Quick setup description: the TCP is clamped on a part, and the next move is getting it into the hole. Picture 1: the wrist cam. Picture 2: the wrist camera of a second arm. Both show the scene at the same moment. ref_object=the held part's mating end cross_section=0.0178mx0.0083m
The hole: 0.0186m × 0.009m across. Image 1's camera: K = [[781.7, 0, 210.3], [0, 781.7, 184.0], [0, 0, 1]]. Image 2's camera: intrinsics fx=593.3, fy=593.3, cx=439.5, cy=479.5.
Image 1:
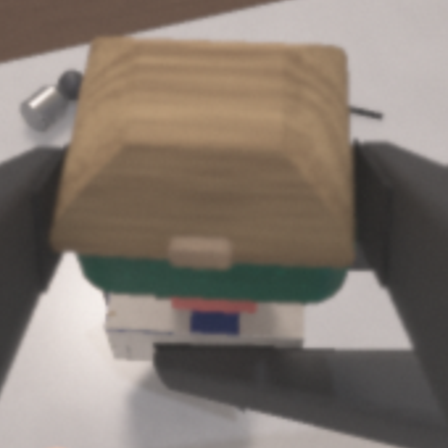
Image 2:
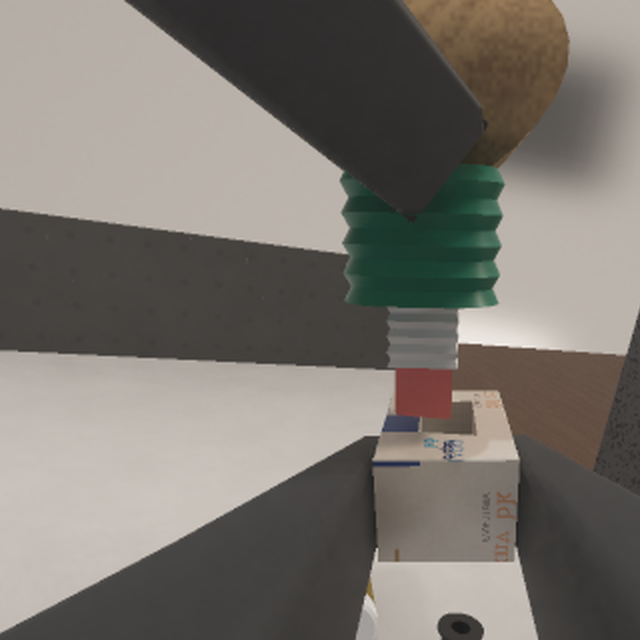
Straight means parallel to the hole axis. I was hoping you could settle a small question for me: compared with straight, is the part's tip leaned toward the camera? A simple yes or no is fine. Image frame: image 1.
Yes

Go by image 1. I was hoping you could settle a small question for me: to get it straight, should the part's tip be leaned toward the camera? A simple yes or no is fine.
No

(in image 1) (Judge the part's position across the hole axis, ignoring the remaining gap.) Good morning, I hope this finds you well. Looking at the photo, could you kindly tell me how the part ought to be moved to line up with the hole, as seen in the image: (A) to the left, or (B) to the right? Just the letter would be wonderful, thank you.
A

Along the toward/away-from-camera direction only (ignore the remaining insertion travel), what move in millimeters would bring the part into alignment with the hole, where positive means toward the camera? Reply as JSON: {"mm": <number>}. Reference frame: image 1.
{"mm": -3.8}

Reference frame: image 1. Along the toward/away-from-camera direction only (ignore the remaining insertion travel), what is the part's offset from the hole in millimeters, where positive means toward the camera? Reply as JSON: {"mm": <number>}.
{"mm": 3.8}
